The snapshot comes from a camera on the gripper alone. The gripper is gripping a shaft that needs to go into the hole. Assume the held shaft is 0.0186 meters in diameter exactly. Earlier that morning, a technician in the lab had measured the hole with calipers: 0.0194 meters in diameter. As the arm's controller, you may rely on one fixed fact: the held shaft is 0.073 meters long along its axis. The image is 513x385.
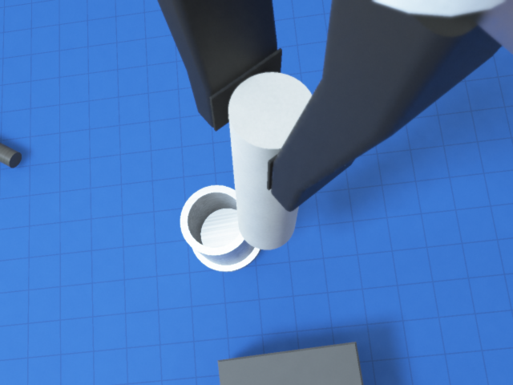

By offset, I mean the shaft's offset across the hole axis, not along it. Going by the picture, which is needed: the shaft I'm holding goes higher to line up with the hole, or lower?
higher

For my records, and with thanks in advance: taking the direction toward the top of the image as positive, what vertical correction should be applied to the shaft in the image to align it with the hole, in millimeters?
+2.6 mm

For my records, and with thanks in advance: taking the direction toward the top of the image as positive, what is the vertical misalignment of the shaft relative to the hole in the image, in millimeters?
-2.6 mm

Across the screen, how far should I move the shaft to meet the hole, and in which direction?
18.0 mm to the left

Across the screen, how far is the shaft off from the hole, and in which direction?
18.0 mm to the right

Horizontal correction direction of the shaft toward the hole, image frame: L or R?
L

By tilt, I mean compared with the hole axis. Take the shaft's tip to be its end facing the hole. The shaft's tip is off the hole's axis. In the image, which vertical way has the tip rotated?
Down

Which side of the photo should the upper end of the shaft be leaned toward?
The left.
